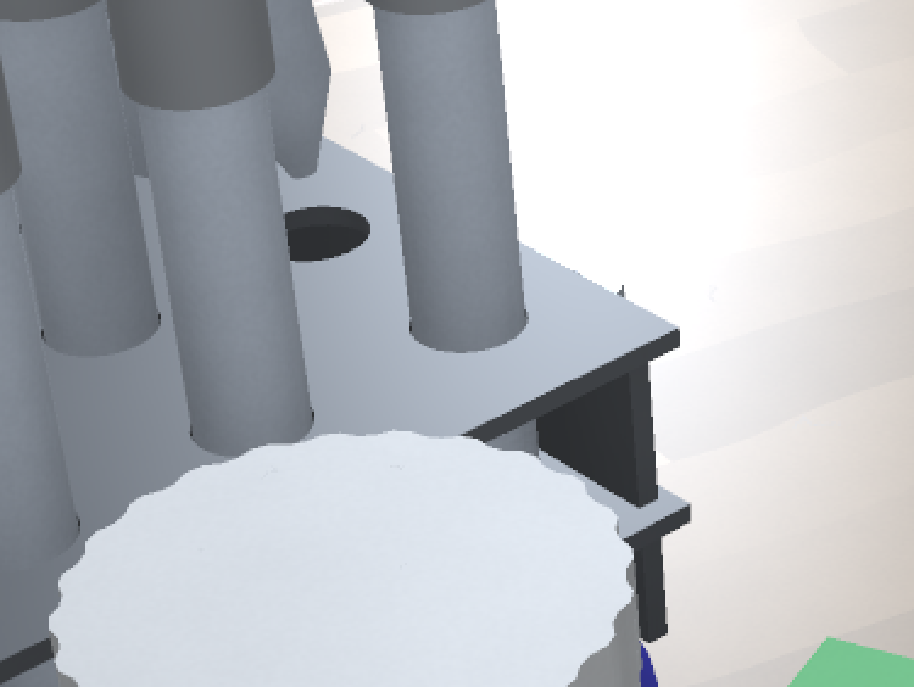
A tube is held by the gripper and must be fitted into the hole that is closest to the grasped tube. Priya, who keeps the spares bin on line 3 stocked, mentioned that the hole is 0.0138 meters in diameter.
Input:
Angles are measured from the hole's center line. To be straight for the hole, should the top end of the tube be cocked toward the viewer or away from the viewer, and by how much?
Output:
Toward the viewer, 2°
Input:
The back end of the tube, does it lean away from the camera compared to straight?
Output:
Yes
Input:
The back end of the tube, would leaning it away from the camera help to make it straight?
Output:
No
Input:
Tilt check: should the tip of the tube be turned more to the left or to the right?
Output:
left
